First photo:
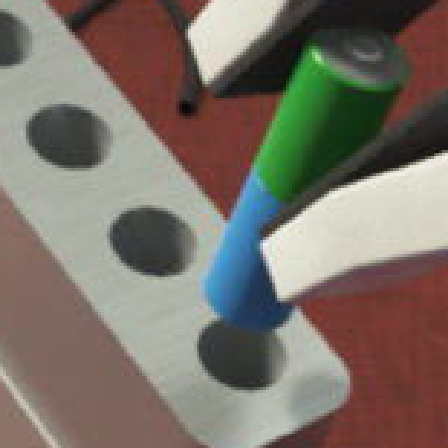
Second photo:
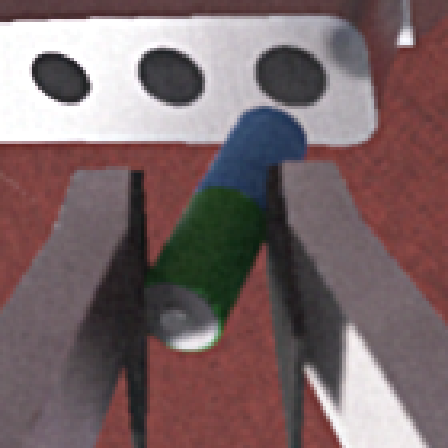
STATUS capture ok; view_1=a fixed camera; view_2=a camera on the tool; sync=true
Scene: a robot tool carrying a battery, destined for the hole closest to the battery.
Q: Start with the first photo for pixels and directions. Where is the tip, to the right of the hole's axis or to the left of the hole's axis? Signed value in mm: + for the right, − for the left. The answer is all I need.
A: -2.4
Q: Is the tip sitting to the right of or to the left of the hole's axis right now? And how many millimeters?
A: Left, 2.4 mm
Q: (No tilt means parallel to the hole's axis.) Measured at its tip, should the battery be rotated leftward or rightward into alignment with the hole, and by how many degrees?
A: Rightward, 3°
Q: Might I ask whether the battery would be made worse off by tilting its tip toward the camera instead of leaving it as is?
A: Yes
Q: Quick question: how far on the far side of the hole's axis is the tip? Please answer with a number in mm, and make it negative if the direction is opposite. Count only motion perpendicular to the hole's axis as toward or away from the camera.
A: -2.0
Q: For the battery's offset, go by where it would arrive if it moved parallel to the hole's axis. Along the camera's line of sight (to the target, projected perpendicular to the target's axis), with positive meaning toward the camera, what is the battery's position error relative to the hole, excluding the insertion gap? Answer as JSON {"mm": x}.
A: {"mm": 2.0}
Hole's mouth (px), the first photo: (242, 353)
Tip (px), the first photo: (247, 298)
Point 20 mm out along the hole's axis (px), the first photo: (273, 274)
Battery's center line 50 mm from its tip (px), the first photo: (361, 52)
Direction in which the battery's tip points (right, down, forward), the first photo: [-0.33, 0.67, 0.67]
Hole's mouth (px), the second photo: (290, 77)
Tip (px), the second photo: (271, 137)
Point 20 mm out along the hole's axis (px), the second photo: (265, 141)
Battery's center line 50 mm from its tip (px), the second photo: (176, 317)
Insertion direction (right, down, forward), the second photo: [0.28, -0.68, 0.68]
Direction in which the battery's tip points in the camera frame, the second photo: [0.32, -0.60, 0.74]
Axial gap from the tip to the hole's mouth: 15.1 mm
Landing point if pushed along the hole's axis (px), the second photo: (290, 90)
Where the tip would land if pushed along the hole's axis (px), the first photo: (224, 356)
